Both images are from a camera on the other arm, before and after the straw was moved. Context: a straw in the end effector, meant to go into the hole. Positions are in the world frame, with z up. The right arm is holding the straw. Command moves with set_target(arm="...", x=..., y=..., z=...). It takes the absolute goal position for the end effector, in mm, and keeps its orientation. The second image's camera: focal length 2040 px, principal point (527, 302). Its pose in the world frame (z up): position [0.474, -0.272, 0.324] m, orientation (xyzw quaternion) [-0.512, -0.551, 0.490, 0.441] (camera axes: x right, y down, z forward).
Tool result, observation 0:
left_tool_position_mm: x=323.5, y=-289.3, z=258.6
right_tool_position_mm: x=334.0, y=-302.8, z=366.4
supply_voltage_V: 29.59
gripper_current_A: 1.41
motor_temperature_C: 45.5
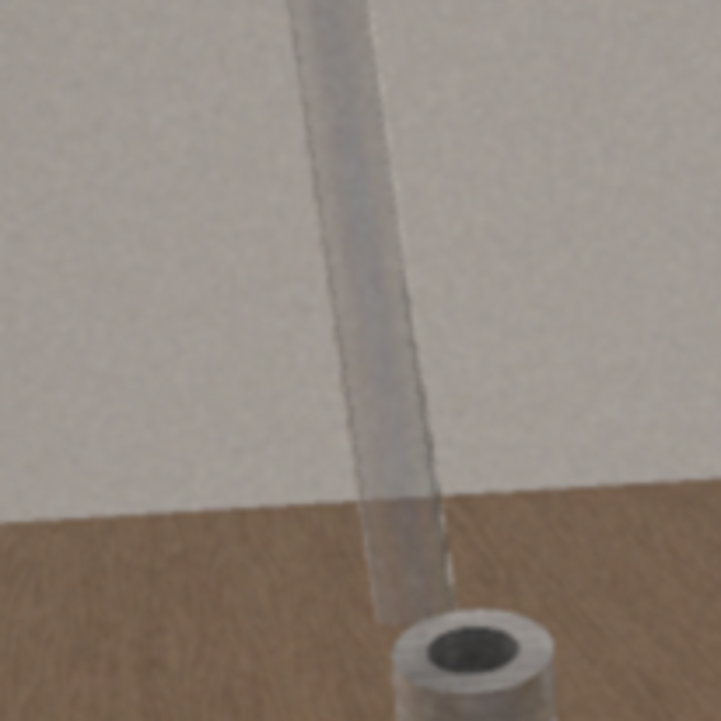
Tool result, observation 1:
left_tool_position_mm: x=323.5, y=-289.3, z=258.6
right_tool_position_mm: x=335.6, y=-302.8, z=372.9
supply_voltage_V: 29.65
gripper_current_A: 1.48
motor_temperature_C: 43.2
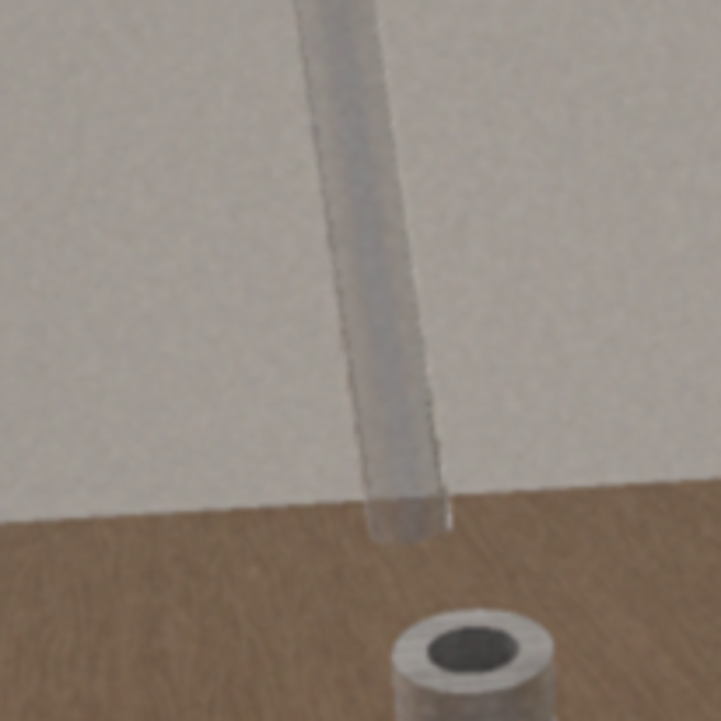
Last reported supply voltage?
29.65 V
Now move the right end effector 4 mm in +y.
set_target(arm="right", x=335.6, y=-298.8, z=372.9)
